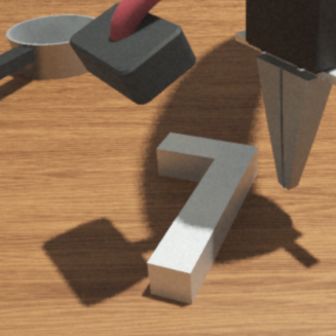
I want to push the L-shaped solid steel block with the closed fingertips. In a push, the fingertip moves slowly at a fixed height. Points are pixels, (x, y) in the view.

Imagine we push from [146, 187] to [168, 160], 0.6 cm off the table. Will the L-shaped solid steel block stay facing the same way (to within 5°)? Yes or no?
No
